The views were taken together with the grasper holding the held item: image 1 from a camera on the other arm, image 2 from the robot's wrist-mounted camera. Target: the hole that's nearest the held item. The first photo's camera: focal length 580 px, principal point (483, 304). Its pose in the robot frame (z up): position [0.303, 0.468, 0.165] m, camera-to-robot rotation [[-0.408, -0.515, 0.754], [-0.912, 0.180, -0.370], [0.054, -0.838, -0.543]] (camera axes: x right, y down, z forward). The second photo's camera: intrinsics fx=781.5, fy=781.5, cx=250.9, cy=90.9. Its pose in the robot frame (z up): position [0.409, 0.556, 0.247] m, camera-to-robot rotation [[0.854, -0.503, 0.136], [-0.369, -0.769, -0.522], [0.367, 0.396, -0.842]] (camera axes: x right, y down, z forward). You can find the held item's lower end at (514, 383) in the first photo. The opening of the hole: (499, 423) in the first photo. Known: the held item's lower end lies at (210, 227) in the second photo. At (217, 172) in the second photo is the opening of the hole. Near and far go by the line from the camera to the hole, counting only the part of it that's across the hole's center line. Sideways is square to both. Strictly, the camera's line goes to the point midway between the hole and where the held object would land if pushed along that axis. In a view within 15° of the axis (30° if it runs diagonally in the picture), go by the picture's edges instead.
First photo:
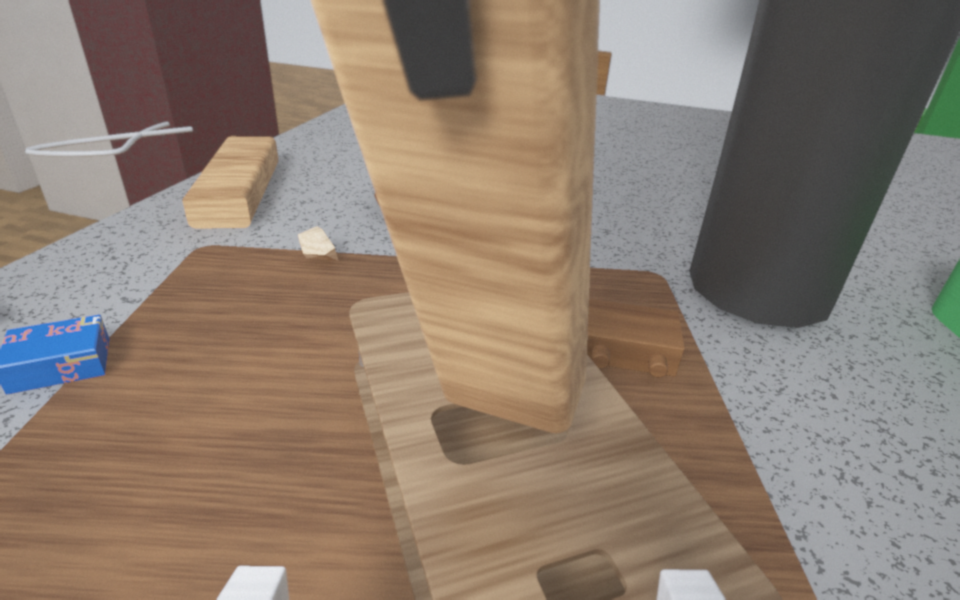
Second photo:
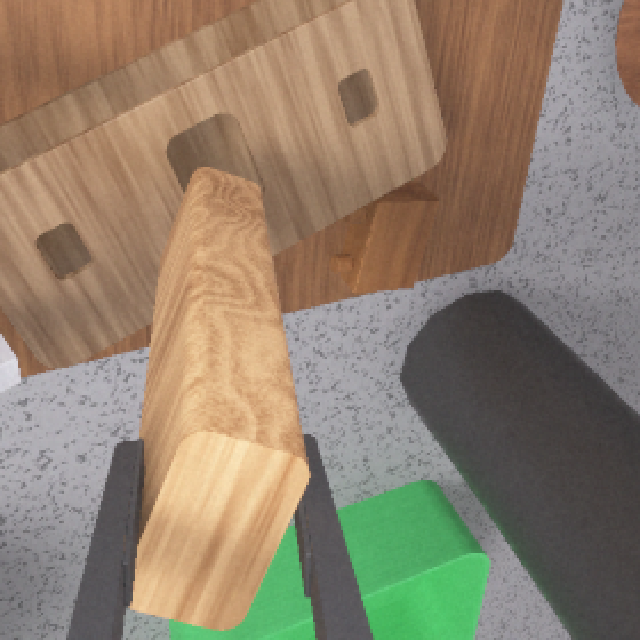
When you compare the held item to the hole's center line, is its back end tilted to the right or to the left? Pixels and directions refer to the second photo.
Left
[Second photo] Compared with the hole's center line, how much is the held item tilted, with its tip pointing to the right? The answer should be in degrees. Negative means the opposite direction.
12
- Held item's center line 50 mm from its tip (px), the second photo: (211, 317)
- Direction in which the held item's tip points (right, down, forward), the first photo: [0.12, 0.62, 0.77]
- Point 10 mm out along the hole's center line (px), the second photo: (227, 187)
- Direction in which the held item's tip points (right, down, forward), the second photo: [-0.06, -0.26, 0.96]
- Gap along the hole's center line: 27 mm
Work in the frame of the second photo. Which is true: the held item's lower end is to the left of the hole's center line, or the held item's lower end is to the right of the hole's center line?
Left
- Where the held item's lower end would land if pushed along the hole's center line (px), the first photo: (506, 451)
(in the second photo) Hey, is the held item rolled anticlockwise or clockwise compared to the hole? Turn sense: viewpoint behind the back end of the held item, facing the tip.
Clockwise
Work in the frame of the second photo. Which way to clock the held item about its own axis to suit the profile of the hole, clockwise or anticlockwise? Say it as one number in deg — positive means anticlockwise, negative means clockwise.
42
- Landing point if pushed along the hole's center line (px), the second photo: (183, 183)
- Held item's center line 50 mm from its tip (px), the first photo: (496, 260)
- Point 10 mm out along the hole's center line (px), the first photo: (501, 400)
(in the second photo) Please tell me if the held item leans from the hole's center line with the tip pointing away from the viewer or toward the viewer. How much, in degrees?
Away, 17 degrees
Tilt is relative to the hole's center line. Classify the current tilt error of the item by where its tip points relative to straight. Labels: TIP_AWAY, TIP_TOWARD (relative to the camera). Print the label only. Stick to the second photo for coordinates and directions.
TIP_AWAY
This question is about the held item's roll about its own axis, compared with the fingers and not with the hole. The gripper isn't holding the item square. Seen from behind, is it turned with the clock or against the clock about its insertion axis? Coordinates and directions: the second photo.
It's turned with the clock.
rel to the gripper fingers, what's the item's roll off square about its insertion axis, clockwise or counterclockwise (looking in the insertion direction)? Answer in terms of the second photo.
clockwise
